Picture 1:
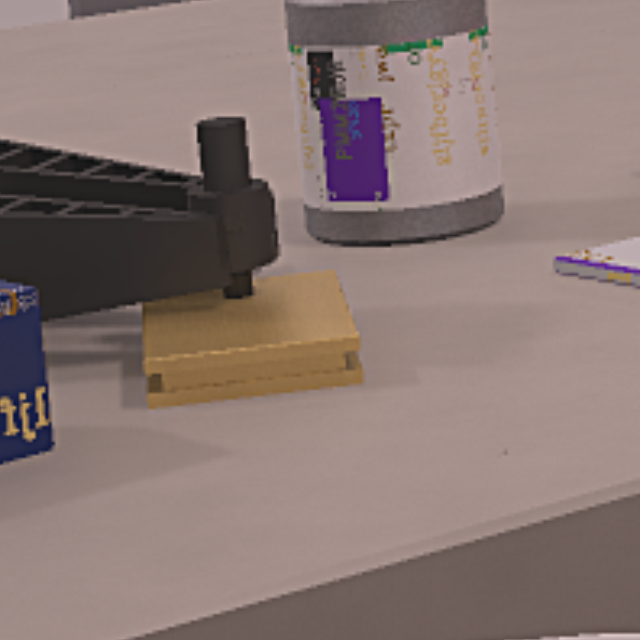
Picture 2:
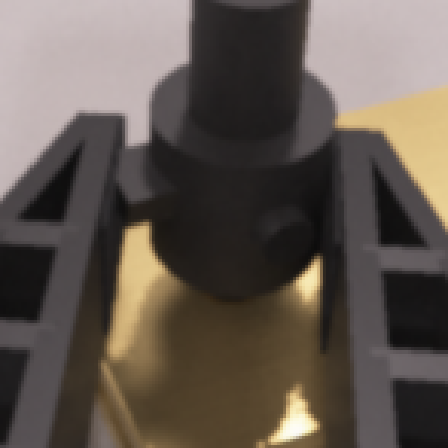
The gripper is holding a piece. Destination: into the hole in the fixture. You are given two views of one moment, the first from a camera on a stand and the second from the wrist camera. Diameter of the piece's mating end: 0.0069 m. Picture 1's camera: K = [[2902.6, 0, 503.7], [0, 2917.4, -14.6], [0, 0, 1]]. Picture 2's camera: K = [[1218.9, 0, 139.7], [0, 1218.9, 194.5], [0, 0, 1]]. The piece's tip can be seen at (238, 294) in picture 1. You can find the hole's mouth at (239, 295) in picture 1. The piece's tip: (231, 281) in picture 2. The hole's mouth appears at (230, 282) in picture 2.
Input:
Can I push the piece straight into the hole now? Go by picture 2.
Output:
Yes. It's lined up and straight, so push it straight in.
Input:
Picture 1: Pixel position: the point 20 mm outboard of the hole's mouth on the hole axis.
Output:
(230, 210)
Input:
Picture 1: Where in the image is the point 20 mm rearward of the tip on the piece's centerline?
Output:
(230, 210)
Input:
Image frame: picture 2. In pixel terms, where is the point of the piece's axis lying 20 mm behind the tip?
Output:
(240, 148)
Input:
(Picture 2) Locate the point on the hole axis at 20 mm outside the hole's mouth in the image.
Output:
(236, 149)
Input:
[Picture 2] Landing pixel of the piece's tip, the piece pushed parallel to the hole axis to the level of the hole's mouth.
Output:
(231, 282)
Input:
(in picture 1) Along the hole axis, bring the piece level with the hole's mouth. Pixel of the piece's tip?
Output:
(238, 295)
